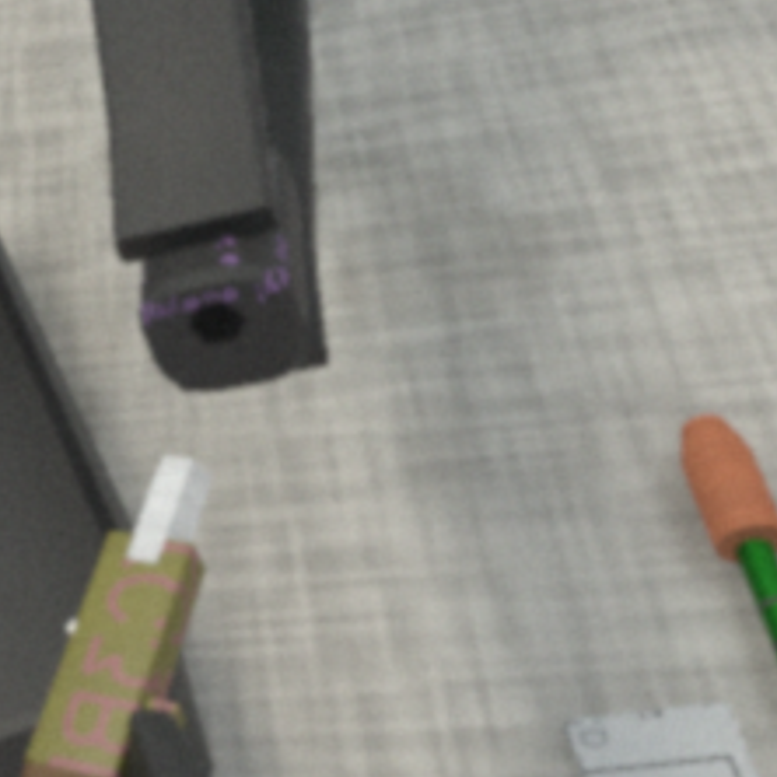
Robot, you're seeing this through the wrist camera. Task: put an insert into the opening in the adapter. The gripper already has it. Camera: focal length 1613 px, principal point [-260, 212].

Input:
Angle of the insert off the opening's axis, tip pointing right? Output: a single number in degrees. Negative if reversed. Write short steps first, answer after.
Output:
Tip at [185, 472]
30 mm back along its center line: [98, 721]
If it were straight, that would be at [179, 688]
The difference has a component of 83.9 px left
At about 11.0 px/mm, that's 83.9 / 11.0 = 7.6 mm
Its back end leans asin(7.6 / 30) = 15° that way, so its tip points right
So: 15
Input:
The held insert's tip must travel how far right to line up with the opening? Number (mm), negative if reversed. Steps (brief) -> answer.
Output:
Tip at [185, 472], opening at [216, 323]
Gap along the axis ≈ 19.2 mm
Pushed straight in, it lands at [187, 363]
Its miss has a component of 28.2 px left
Scale that way ≈ 9.04 px/mm
Offset = 28.2 / 9.04 = 3.1 mm
So: 3.1
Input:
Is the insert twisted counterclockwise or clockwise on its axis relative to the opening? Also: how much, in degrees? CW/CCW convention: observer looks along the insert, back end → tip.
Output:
Clockwise, 3°
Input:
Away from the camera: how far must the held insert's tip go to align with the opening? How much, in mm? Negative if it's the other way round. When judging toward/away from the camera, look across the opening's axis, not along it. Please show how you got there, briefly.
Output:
Tip at [185, 472], opening at [216, 323]
Gap along the axis ≈ 19.2 mm
Pushed straight in, it lands at [187, 363]
Its miss has a component of 41.5 px farther from the camera
Scale that way ≈ 7.02 px/mm
Offset = 41.5 / 7.02 = 5.9 mm
So: -5.9
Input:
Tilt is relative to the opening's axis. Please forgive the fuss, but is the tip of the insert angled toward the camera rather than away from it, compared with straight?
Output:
Yes
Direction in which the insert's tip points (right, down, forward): [0.43, -0.71, 0.55]
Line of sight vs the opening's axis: 36°
